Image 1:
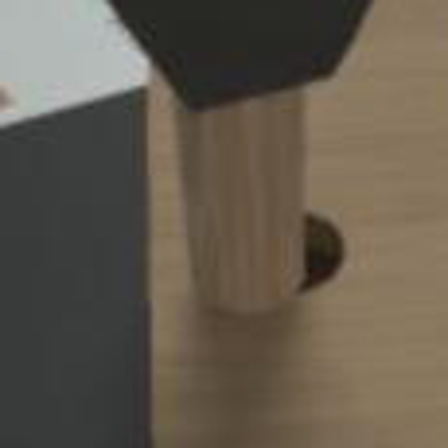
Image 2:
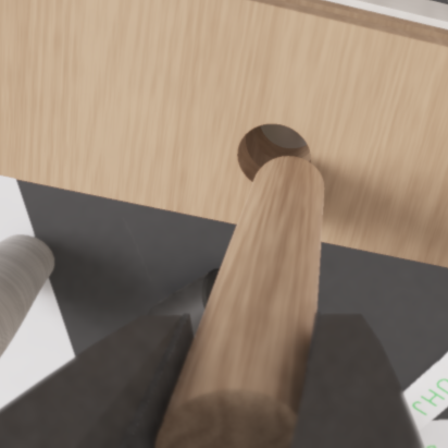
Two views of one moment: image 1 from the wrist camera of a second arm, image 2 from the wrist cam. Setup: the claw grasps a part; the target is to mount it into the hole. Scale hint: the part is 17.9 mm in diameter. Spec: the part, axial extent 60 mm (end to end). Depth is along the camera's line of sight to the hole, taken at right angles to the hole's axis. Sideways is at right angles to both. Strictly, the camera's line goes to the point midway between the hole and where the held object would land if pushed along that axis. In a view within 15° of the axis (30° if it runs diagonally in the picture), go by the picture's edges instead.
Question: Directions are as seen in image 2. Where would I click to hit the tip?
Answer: (288, 188)

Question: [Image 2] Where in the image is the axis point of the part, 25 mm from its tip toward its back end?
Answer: (274, 254)

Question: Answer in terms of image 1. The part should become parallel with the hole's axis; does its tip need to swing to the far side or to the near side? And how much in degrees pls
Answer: 4° to the near side

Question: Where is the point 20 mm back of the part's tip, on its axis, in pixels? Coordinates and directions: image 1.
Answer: (242, 174)

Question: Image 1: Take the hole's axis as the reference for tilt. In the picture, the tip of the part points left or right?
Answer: left

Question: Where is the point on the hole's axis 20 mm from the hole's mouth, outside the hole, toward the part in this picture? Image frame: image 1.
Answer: (275, 152)

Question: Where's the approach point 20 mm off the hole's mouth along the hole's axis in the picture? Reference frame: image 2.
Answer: (253, 205)

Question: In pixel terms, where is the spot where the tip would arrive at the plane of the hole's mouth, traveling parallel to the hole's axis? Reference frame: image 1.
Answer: (248, 279)

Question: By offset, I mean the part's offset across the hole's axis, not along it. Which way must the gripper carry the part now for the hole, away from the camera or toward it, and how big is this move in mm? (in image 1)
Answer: Away from the camera, 5.1 mm.

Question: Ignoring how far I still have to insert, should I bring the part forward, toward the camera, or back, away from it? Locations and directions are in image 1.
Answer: I should bring it back.

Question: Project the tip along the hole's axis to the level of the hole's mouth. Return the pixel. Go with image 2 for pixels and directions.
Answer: (290, 183)

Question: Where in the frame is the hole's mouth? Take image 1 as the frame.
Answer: (287, 251)

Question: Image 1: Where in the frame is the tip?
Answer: (247, 268)

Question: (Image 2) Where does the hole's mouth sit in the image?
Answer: (274, 157)

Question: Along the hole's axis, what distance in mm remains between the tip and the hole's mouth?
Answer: 2.4 mm

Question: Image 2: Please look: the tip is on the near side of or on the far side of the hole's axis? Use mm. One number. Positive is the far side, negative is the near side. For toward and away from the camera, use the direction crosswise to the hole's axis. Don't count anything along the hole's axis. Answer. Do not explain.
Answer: 5.6
